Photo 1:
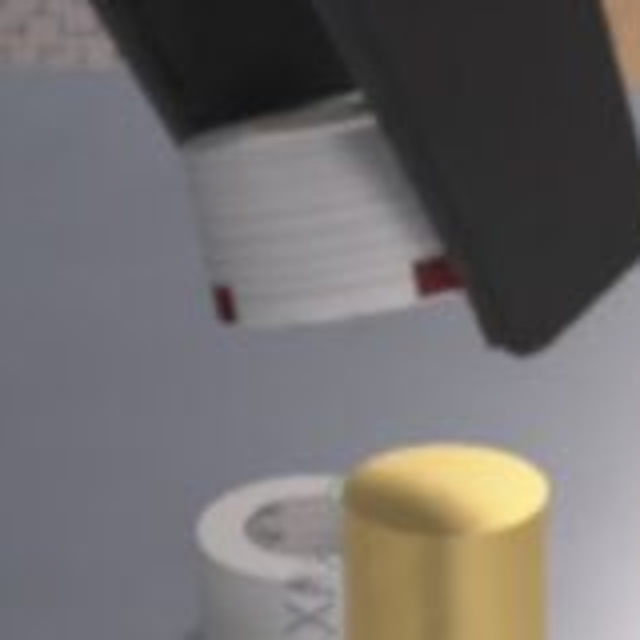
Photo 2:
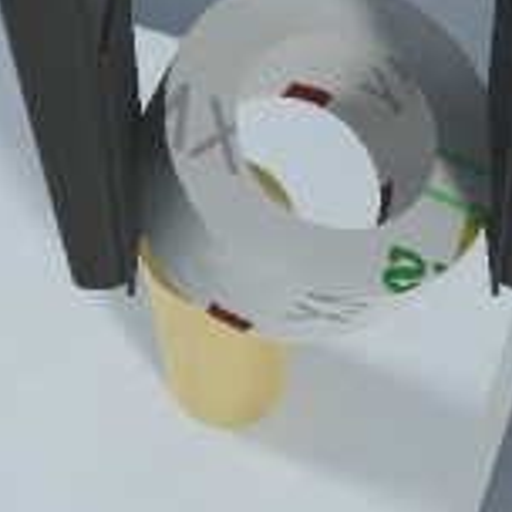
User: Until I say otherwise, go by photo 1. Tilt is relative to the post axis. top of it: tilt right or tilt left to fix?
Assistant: right
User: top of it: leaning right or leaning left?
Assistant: left
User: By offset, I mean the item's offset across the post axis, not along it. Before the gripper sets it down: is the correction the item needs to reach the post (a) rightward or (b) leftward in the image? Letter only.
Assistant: a
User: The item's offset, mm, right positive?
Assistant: -3.4 mm
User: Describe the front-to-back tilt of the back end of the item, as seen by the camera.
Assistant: Leaning away from the camera
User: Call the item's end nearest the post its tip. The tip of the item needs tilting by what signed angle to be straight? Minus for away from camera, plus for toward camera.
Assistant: -12°
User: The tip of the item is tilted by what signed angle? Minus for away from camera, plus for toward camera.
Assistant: +12°
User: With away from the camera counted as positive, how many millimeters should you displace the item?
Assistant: -5.7 mm
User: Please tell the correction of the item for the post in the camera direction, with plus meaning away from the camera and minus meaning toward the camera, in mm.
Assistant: -5.7 mm
